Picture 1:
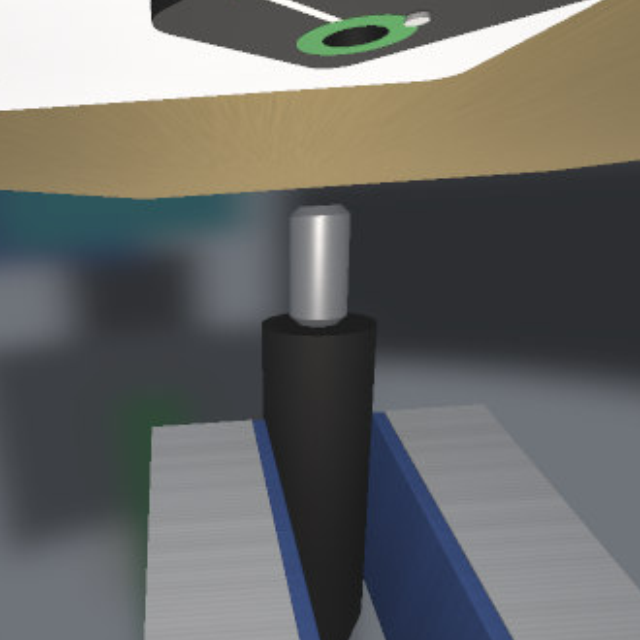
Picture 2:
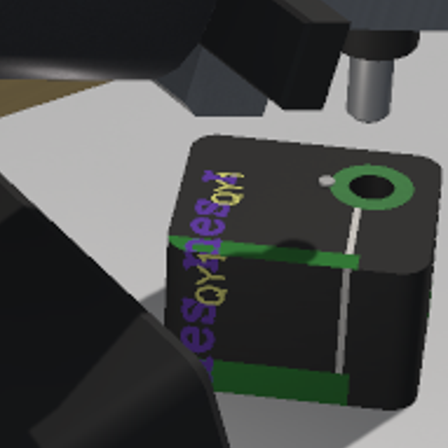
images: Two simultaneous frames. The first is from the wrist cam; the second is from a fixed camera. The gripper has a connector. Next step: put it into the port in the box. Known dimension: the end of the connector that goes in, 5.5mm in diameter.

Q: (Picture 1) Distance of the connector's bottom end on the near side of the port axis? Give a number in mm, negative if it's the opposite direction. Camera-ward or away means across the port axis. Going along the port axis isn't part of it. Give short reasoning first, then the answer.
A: Picture 1: tip at [319, 205], port at [355, 36]
Picture 2: tip at [367, 115], port at [371, 187]
Let g be the gap along the axis, d the offset away from picture 1's camera, and s the offset to the right in picture 1
s ≈ -2.8 mm
In picture 1 it looks 12.7 mm out along the axis: 0.97 g + 0.25 d + 0.01 s = 12.7
In picture 2 it looks -1.2 mm across the axis (right is positive): 0.57 d - 0.82 s = -1.2
Solving: g = 14.7 mm, d = -6.1 mm
=> 6.1

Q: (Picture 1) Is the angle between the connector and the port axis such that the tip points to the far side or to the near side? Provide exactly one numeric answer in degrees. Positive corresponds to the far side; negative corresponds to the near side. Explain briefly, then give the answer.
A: If it were straight, the connector would be seen about 90° from end-on
It's seen about 90° from end-on
Its back end leans 90 - 90 = 0°
=> 0
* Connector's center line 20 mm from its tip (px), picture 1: [316, 406]
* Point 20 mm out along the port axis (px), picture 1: [347, 256]
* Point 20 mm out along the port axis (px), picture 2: [382, 52]
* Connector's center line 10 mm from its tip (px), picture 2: [373, 45]
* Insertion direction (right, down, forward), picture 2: [-0.05, 0.83, 0.56]
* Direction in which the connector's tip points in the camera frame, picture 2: [-0.05, 0.83, 0.56]
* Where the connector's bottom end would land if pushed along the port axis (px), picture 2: [360, 214]
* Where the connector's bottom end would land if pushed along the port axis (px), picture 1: [322, 19]

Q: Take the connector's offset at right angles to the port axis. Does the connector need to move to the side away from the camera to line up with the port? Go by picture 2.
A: Yes

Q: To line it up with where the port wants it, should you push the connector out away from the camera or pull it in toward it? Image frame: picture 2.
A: Push out
